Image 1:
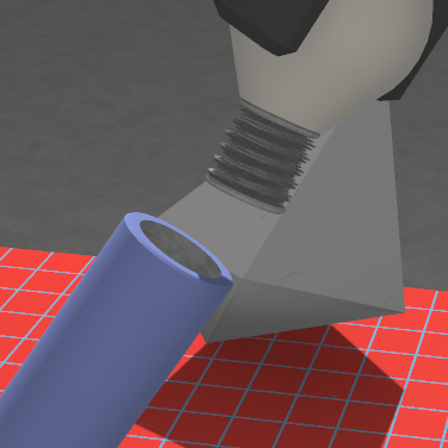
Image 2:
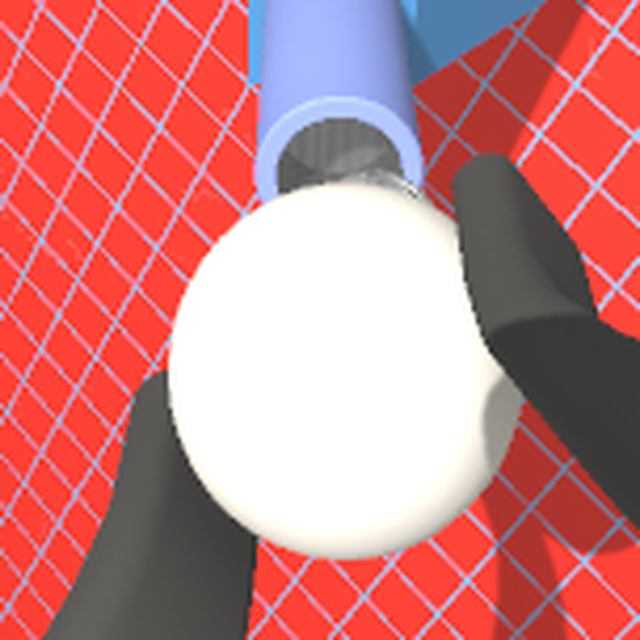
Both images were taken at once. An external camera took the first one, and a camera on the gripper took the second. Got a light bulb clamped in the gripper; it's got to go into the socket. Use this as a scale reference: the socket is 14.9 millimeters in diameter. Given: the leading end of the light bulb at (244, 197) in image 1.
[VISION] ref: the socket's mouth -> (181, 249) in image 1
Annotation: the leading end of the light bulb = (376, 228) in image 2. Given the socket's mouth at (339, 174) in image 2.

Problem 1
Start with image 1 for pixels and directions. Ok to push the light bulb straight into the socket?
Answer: Not yet. Swing the light bulb's back end 11° right and 6° closer to the camera, pivoting on its leading end. Move the light bulb 0.003 m left and 0.002 m closer to the camera. Then push it straight in.
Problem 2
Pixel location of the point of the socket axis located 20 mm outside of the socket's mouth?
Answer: (254, 145)
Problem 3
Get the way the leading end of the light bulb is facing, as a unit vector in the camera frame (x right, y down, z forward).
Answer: [-0.42, 0.90, 0.09]
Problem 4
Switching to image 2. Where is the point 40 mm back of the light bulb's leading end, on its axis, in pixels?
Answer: (336, 407)
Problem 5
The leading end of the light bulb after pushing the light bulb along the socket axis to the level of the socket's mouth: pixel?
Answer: (371, 173)
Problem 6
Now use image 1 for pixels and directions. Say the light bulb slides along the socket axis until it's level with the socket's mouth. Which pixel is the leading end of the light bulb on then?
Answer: (200, 258)
